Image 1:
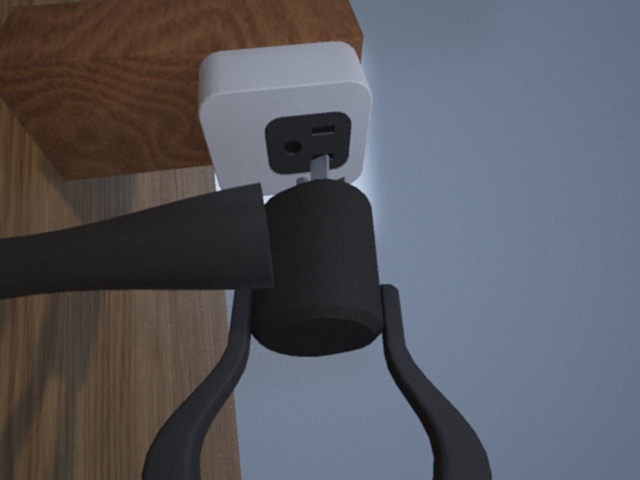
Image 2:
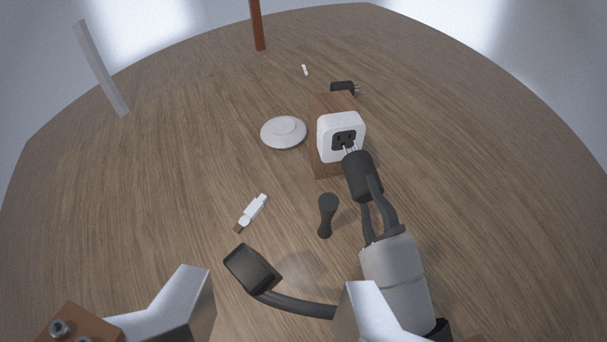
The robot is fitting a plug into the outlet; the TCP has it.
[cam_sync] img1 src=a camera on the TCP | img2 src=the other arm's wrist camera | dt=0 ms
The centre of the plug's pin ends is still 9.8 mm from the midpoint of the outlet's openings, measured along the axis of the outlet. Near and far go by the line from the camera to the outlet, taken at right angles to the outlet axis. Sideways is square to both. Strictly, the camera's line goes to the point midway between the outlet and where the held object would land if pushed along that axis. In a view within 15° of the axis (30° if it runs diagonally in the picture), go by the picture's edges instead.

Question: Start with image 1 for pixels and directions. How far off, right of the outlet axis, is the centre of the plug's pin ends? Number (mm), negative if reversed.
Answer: 1

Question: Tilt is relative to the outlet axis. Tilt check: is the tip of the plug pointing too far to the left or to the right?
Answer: right

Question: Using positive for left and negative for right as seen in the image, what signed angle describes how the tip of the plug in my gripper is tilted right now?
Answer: -9°

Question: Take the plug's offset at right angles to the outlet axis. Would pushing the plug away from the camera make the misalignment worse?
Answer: Yes

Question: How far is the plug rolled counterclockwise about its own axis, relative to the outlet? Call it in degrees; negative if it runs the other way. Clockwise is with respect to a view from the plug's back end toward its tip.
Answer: 31

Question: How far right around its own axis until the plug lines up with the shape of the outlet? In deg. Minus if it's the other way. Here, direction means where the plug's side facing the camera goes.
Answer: 31
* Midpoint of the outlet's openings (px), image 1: [308, 146]
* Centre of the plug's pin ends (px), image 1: [316, 174]
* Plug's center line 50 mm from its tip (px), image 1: [316, 304]
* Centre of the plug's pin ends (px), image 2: [351, 145]
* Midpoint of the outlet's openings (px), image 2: [343, 140]
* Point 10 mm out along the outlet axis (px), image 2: [346, 147]
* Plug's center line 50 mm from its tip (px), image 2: [366, 187]
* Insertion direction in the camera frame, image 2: [-0.20, -0.78, 0.60]
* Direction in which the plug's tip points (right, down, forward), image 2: [-0.20, -0.86, 0.46]
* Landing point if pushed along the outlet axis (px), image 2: [348, 139]
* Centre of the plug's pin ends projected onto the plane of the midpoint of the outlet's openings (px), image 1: [312, 155]
